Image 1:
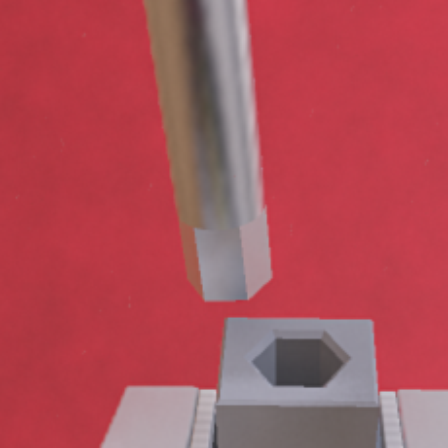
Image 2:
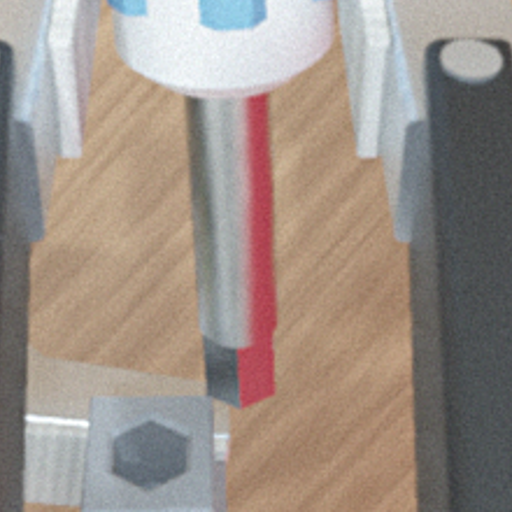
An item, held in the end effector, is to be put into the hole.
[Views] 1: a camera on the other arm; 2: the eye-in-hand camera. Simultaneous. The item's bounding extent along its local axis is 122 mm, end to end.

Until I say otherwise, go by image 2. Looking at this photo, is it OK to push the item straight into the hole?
Not yet. Swing the item's rear end 2 degrees right and 4 degrees to the near side, pivoting on its tip. Roll it 2 degrees counterclockwise, as seen from its rear end. Shift the item 11 mm left and 8 mm to the near side. Then slide it straight in.
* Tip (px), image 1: (230, 282)
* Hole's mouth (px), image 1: (298, 357)
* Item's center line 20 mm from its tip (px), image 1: (210, 118)
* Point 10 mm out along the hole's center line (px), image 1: (299, 278)
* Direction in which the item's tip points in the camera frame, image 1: [0.05, 0.72, 0.69]
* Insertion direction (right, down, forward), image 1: [-0.02, 0.75, 0.66]
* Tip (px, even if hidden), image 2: (241, 383)
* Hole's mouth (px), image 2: (149, 450)
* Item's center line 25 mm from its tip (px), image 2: (233, 215)
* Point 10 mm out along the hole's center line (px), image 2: (147, 388)
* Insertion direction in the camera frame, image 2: [0.01, 0.89, 0.46]
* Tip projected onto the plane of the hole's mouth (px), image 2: (241, 396)
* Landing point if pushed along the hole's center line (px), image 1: (230, 298)
